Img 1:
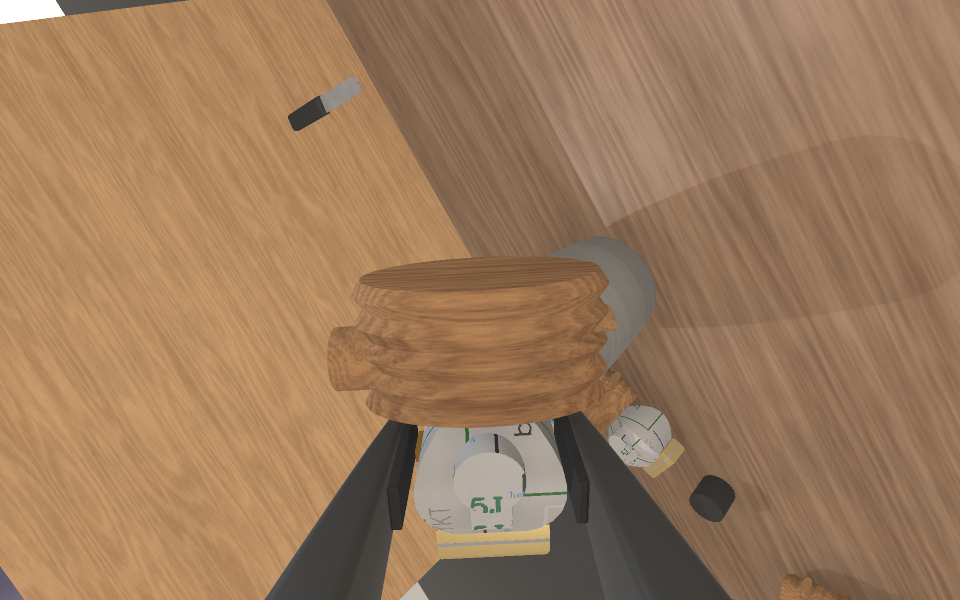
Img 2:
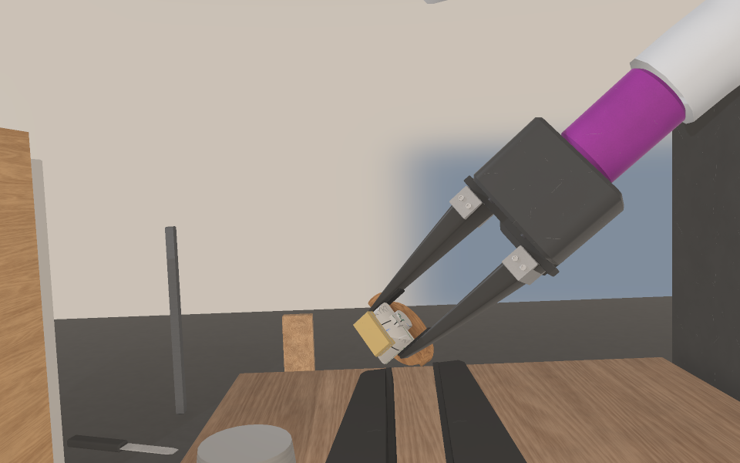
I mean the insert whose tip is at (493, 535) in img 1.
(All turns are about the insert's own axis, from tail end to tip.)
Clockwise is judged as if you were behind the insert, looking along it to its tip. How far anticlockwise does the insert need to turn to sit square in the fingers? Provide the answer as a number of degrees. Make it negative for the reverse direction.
0
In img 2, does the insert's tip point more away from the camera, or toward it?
Toward
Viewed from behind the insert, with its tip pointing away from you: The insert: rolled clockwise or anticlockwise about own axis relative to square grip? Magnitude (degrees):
0°
